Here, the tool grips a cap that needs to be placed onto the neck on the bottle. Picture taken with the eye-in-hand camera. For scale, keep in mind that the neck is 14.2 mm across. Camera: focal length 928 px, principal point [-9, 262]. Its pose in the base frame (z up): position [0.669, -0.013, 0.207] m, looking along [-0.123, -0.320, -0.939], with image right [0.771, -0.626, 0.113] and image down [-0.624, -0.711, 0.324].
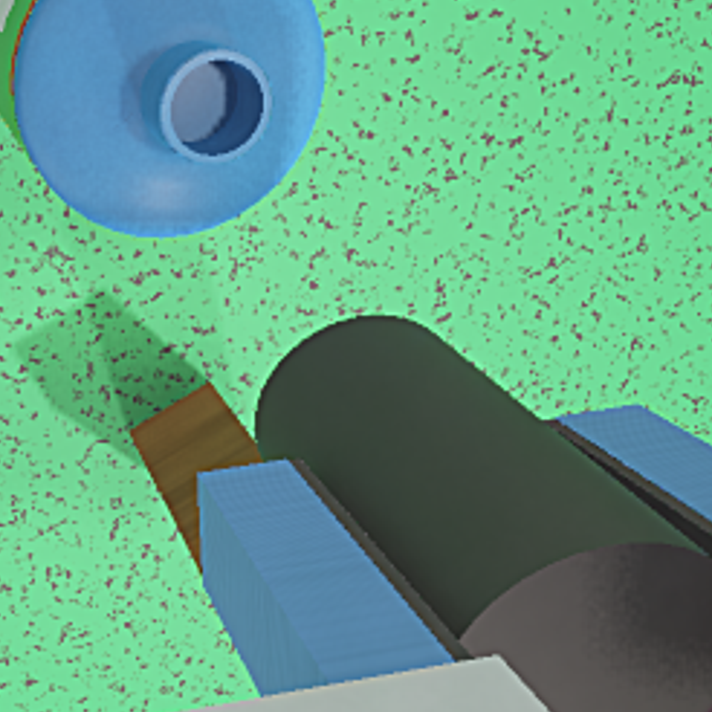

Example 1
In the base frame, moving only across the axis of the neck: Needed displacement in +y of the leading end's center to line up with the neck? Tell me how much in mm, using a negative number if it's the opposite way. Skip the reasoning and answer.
18.8
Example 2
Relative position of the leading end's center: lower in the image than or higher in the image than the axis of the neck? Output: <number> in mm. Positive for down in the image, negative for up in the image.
22.0
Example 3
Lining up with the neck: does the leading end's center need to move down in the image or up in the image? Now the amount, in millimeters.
up, 22.0 mm
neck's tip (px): [217, 108]
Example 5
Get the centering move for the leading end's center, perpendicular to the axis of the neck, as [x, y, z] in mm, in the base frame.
[11.8, 18.8, 0.0]
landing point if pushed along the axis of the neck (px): [224, 279]
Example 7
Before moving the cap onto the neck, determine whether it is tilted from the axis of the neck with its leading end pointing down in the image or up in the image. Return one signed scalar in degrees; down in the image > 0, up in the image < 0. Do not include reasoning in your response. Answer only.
-2
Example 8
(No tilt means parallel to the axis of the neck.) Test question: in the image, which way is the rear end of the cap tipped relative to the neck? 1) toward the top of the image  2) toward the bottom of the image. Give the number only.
2
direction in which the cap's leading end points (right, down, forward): [-0.09, -0.36, 0.93]
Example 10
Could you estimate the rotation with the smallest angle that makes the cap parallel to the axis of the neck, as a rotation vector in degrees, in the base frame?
[-1, 3, 0]
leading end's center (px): [356, 409]
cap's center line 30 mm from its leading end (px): [573, 653]
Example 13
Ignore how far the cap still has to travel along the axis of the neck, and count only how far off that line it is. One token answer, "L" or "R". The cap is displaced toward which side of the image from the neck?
R
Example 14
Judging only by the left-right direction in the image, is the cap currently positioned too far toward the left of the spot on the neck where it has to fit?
No
